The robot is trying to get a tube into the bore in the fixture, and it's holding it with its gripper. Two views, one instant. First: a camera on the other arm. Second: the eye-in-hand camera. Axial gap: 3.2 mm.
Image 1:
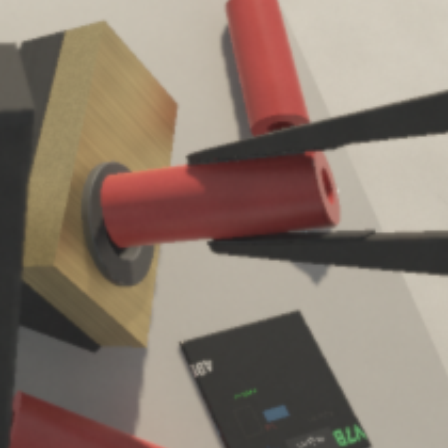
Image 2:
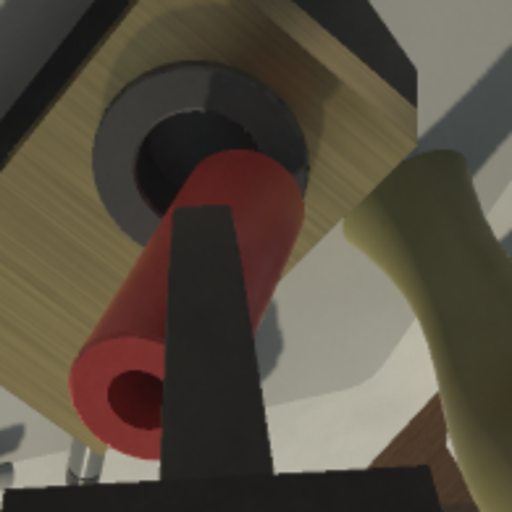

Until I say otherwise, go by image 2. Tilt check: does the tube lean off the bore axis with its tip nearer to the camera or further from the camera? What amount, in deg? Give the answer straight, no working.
2.1° nearer
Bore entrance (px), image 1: (123, 222)
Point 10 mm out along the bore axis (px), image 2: (189, 200)
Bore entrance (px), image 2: (198, 171)
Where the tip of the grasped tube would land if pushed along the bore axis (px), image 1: (107, 211)

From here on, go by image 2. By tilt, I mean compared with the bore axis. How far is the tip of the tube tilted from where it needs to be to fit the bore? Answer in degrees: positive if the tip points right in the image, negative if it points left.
+7.1°
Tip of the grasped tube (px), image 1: (117, 210)

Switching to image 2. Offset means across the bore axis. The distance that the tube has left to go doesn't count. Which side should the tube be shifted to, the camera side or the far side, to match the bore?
The camera side, 2.1 mm.
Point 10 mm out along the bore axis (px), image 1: (156, 219)
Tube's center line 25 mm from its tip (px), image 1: (208, 200)

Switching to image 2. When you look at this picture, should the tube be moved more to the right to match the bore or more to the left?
left

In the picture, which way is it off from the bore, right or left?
right
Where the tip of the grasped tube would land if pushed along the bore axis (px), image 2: (245, 197)
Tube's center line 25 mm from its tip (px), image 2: (201, 286)
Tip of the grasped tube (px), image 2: (243, 207)
